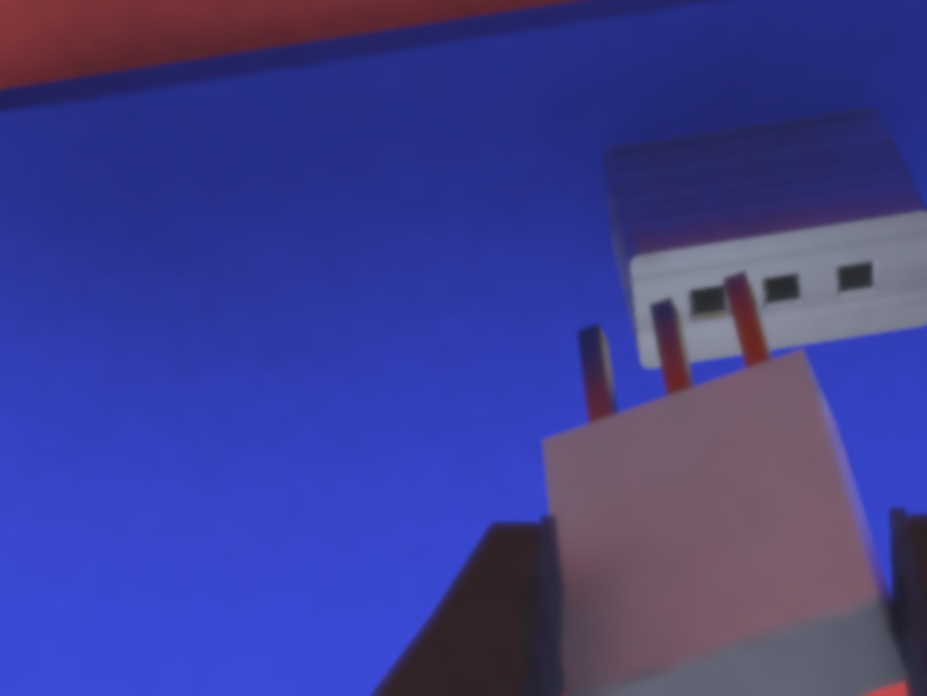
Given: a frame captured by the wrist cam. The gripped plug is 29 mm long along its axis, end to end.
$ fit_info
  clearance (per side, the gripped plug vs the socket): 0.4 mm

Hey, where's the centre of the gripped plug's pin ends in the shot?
(664, 309)
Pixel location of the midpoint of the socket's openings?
(784, 291)
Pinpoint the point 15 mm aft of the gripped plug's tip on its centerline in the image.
(699, 481)
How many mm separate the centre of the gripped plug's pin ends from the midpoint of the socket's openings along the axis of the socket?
3.0 mm
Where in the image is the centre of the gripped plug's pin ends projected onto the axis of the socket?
(795, 322)
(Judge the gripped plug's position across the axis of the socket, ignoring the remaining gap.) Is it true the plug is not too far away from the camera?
Yes
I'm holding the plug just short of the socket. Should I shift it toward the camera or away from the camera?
I should shift it away from the camera.
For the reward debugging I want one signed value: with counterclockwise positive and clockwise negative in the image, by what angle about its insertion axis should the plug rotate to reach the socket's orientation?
-15.9°
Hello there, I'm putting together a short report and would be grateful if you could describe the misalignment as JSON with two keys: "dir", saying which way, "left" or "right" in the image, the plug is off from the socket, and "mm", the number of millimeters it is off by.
{"dir": "left", "mm": 7.9}
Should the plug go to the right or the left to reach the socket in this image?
The right
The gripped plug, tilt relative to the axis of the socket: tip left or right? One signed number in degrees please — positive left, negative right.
-2.2
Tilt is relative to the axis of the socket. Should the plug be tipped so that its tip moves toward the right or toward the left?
Its tip should move toward the left.
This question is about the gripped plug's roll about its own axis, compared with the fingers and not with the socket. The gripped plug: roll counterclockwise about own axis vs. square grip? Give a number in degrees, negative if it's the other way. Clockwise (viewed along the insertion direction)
16.9
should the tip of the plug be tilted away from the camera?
no
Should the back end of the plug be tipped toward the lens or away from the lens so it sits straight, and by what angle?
Away from the lens, 4.6°
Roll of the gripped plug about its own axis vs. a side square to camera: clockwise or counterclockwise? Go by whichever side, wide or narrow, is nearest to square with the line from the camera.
counterclockwise
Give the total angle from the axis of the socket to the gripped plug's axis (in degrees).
5.1
